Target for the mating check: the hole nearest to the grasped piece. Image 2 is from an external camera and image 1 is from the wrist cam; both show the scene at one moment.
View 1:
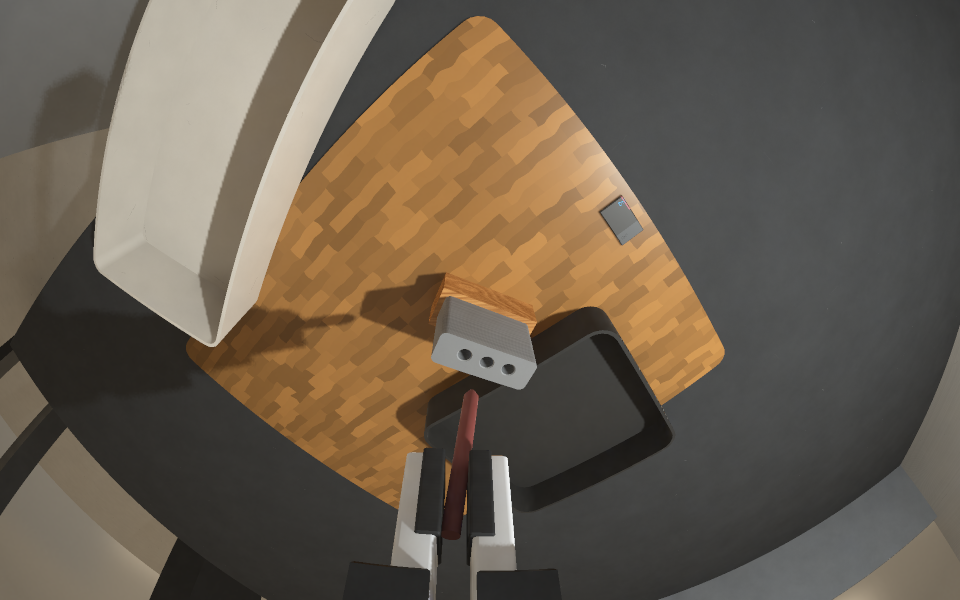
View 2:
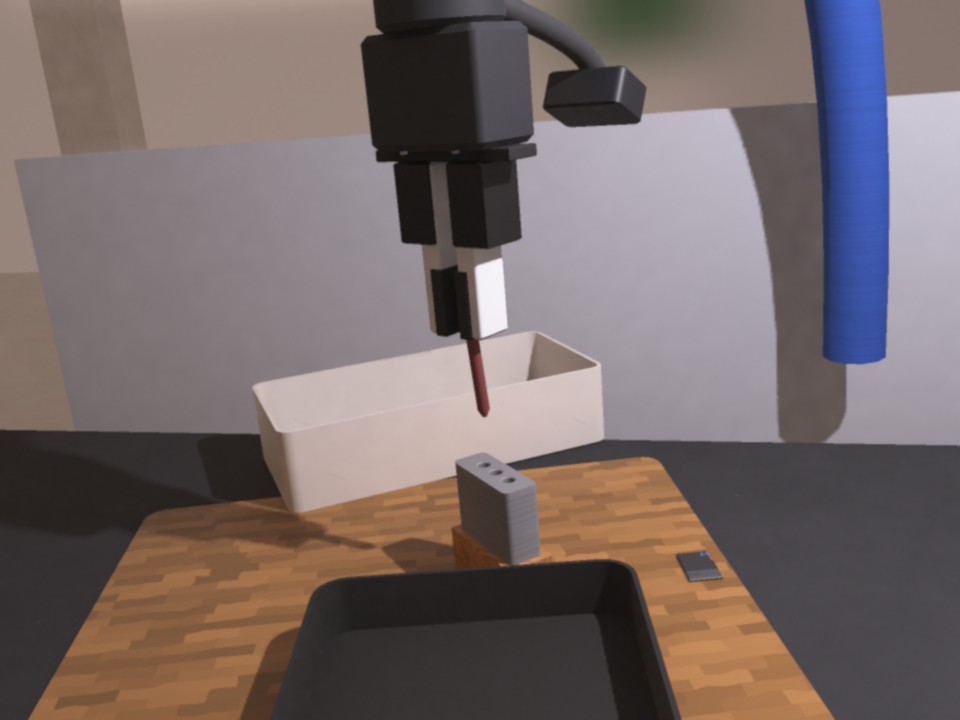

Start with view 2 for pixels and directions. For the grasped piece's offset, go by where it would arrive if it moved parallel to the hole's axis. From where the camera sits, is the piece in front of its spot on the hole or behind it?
in front

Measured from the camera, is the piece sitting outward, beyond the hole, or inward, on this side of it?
Inward

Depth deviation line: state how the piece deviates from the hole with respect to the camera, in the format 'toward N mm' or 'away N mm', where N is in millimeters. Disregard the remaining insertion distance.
toward 3 mm

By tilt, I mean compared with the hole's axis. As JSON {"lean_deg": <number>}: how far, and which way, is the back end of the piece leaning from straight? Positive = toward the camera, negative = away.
{"lean_deg": -4}

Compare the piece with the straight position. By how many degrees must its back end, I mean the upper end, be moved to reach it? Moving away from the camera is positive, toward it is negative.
-4°

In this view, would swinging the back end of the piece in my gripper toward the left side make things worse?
Yes

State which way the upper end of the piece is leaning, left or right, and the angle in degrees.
Left, 4 degrees

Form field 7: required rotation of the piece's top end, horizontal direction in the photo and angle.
Right, 4°

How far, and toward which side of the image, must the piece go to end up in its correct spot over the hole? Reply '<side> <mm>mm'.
left 3mm
